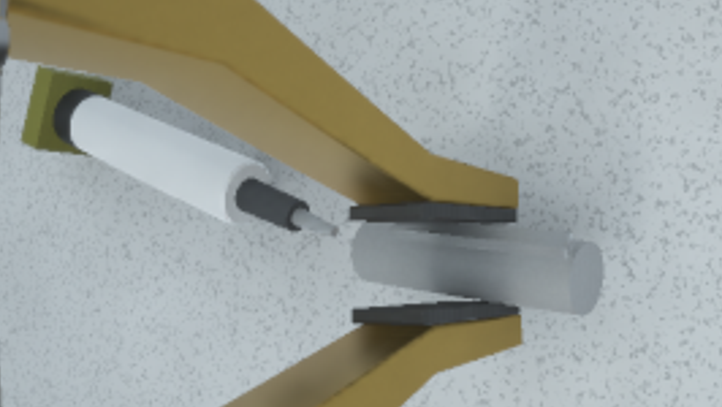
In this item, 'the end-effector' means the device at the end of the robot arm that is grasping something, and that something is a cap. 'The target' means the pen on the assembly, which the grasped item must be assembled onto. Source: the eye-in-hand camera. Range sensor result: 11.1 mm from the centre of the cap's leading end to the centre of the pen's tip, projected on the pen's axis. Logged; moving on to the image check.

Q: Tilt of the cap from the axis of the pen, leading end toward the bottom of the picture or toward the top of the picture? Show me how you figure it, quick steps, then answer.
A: Leading end at (371, 249)
30 mm back along its center line: (502, 267)
If it were straight, that would be at (501, 303)
The difference has a component of 33.0 px toward the top of the picture
At about 5.7 px/mm, that's 33.0 / 5.7 = 5.8 mm
Its tail end leans asin(5.8 / 30) = 11° that way, so its leading end points toward the bottom of the picture
Final answer: Down
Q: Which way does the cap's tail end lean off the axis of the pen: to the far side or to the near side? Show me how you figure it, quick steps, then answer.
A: If it were straight, the cap would be seen about 55° from end-on
It's seen about 50° from end-on
Its tail end leans 55 - 50 = 5° to the near side, so its leading end points to the far side
Final answer: Near side
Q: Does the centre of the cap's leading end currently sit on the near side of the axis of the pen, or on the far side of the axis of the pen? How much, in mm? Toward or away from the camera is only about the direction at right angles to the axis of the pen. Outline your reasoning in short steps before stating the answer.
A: Leading end at (371, 249), pen at (334, 232)
Gap along the axis ≈ 11.1 mm
Pushed straight on, it lands at (329, 232)
Its miss has a component of 5.0 px to the near side
Scale that way ≈ 3.05 px/mm
Offset = 5.0 / 3.05 = 1.6 mm
Final answer: Near side, 1.6 mm
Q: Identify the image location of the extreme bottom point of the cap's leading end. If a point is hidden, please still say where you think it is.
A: (364, 281)
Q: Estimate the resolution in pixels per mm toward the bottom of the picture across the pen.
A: 5.0
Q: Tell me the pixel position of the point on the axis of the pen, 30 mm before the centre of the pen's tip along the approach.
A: (455, 282)
